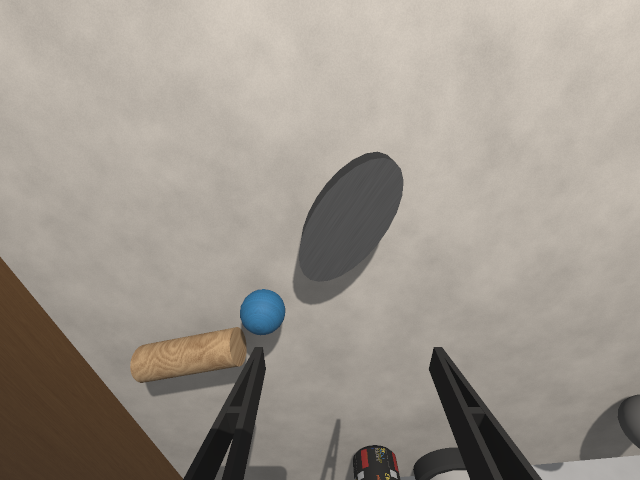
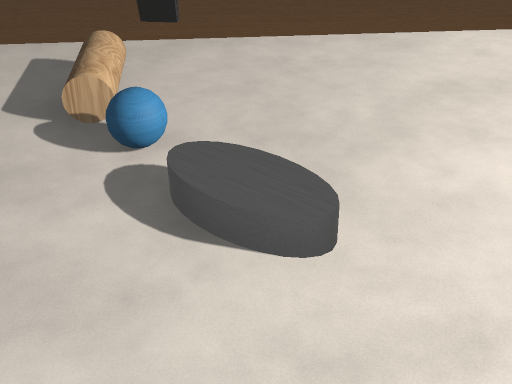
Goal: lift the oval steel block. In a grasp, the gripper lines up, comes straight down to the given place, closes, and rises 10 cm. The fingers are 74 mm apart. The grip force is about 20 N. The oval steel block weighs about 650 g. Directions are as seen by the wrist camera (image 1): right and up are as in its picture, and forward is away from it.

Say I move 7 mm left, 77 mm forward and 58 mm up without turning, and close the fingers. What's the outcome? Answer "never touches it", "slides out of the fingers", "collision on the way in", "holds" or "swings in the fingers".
collision on the way in

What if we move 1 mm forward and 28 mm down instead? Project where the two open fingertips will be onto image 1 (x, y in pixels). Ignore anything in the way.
[265, 420] and [430, 420]

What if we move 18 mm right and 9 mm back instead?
[304, 367] and [484, 367]

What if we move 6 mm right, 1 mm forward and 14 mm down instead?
[278, 388] and [443, 388]

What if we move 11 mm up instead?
[264, 334] and [431, 334]

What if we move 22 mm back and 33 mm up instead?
[252, 293] and [454, 292]

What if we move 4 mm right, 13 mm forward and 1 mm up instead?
[278, 344] and [429, 344]

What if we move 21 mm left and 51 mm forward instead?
[247, 324] and [365, 323]
